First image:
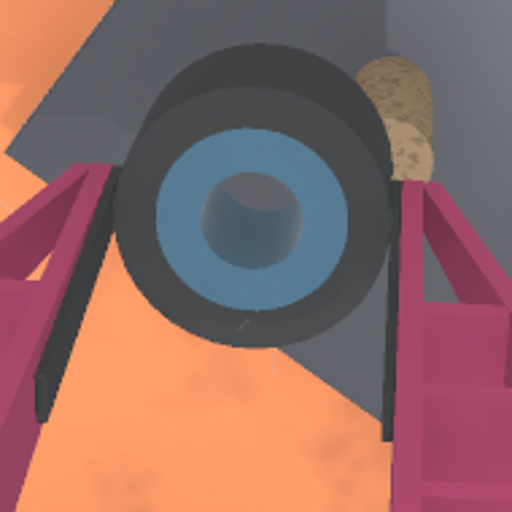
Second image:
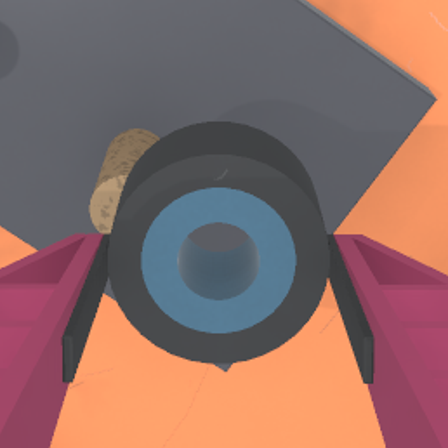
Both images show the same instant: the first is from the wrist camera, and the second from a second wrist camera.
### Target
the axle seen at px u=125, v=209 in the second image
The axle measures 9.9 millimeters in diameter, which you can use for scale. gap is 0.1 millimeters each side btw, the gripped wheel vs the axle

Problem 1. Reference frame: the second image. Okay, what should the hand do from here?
Move the gripped wheel 12.9 mm to the left and 1.7 mm further from the camera. Then guide it straight on.
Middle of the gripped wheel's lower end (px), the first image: [265, 166]
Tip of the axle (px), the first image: [387, 162]
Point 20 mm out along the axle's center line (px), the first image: [384, 223]
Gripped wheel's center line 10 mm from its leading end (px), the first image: [257, 196]
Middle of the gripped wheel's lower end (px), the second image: [218, 217]
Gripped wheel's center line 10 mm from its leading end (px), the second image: [218, 241]
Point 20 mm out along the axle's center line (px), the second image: [112, 259]
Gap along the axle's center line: 3.4 mm
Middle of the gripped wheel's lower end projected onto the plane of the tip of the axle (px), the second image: [218, 209]
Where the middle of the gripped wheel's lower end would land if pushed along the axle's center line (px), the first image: [267, 156]
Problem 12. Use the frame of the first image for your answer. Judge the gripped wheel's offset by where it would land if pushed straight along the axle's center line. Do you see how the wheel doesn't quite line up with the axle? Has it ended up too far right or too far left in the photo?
It's ended up too far left.
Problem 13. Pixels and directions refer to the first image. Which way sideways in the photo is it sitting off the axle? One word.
left
